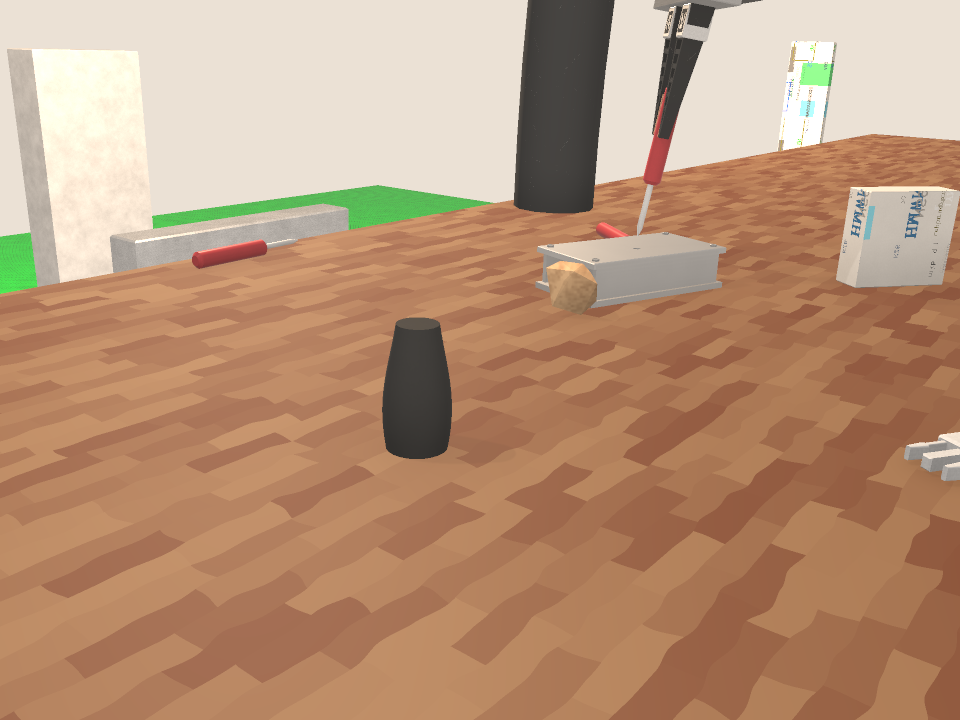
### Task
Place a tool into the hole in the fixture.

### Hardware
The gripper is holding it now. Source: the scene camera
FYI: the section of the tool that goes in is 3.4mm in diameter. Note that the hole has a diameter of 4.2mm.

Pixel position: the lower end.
[637, 236]
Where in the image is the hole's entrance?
[636, 248]
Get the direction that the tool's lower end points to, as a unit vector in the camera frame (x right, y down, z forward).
[-0.21, 0.95, 0.24]
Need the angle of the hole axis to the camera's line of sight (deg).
79
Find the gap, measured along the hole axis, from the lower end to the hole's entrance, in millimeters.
6.8
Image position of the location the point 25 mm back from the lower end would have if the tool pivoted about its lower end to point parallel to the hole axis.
[641, 193]
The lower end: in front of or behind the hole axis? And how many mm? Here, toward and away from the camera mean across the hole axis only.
Unclear from this view: probably between 3.0 mm in front and 9.0 mm behind. A closer look or another angle would help.
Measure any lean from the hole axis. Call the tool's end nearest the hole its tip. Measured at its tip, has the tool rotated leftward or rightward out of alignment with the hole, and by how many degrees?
Leftward, 9°
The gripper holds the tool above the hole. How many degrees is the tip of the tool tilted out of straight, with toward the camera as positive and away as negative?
+7°
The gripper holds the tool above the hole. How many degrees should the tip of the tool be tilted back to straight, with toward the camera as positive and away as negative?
-7°
